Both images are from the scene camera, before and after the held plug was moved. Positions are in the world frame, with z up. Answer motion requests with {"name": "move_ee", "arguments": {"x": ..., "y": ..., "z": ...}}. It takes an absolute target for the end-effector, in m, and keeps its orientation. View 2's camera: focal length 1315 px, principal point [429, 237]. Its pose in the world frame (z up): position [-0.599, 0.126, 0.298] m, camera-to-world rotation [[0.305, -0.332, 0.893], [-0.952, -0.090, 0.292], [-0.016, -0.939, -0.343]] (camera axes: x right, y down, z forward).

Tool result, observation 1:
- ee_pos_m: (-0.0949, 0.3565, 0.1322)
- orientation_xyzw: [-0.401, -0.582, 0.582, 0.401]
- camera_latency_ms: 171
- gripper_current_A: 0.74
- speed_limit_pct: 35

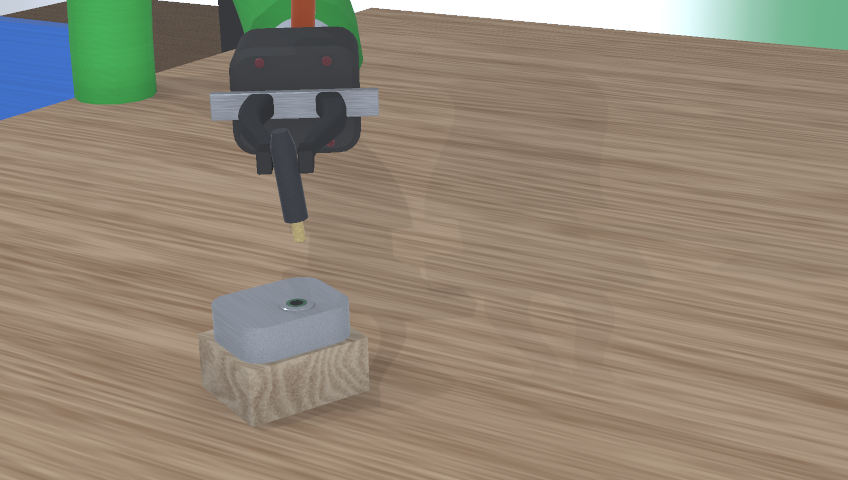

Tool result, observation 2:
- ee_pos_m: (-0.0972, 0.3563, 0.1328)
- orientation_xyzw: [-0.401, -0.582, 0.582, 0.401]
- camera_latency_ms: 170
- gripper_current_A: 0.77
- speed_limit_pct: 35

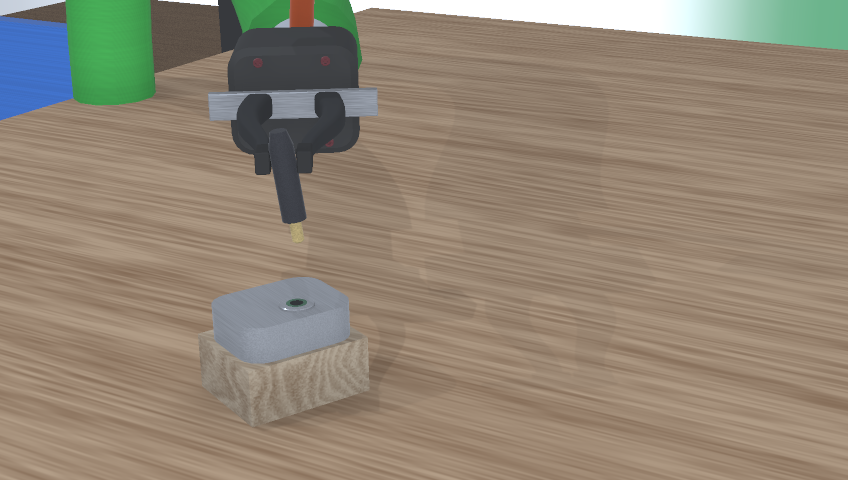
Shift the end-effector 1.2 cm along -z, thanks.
{"name": "move_ee", "arguments": {"x": -0.0972, "y": 0.3563, "z": 0.1208}}
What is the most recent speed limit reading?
35%
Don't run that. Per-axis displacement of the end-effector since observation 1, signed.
(-0.0023, -0.0002, 0.0006)
